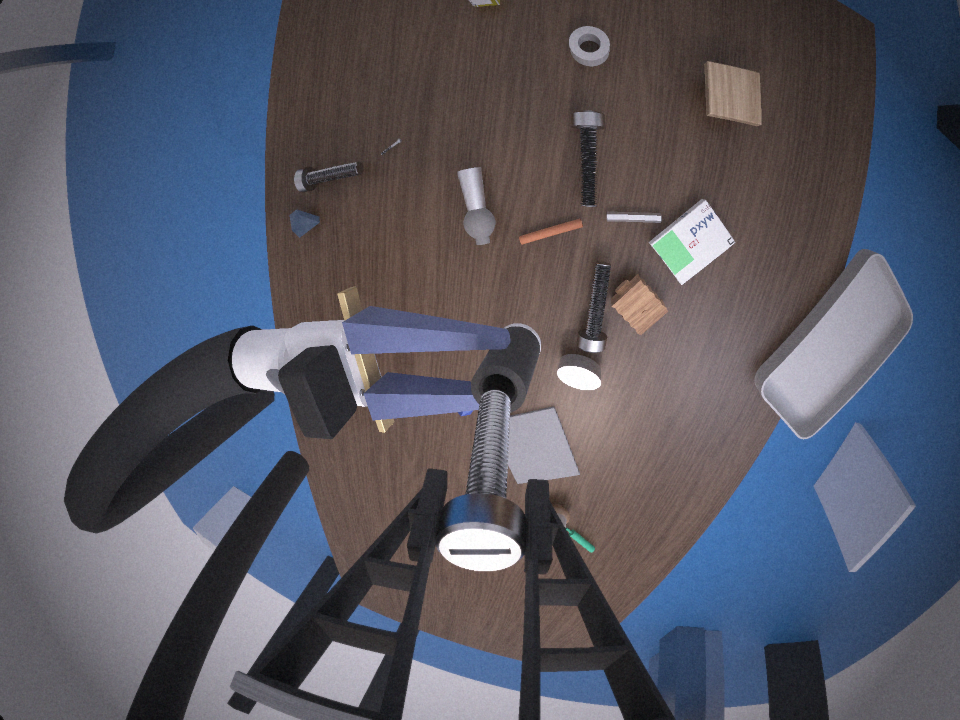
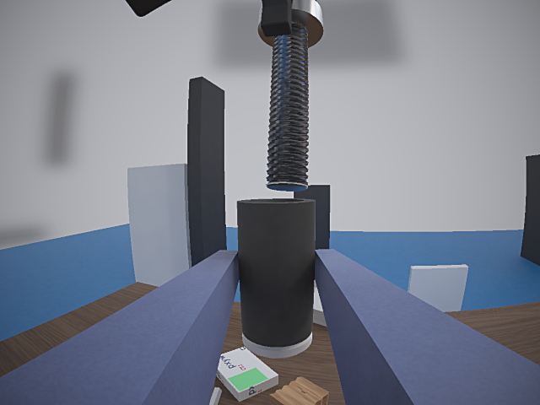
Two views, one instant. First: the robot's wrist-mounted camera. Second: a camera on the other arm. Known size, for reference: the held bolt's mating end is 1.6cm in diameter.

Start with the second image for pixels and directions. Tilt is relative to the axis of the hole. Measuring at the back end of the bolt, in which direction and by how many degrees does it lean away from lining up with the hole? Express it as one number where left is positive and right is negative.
-3°

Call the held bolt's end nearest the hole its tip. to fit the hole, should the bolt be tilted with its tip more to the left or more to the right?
right

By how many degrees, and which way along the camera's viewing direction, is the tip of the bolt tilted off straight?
10° toward the camera

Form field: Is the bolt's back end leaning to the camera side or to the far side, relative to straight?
The back end leans 10° to the far side.

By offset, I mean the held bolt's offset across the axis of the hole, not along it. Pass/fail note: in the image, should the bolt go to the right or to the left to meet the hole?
To the left

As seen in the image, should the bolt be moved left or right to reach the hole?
Left
